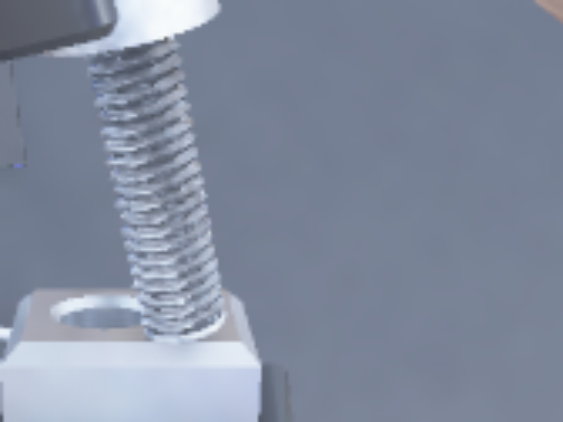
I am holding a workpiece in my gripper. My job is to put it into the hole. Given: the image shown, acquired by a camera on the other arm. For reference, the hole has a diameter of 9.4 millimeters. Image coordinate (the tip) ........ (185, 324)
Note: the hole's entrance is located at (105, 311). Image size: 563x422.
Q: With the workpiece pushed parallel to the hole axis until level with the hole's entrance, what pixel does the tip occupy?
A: (184, 334)

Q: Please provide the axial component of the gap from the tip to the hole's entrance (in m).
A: 0.0009 m

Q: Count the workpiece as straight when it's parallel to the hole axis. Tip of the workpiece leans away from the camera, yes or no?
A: Yes

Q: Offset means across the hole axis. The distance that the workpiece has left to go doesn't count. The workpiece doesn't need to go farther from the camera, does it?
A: Yes, it does.

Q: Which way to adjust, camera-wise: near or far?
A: Far.

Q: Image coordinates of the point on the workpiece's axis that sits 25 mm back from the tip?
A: (130, 49)

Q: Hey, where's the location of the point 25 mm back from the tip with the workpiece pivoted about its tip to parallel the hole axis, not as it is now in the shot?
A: (191, 38)

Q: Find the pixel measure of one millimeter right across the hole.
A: 10.1

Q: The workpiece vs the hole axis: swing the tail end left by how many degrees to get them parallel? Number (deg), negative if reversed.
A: -12

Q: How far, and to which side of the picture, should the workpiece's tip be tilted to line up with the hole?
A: 12° to the left
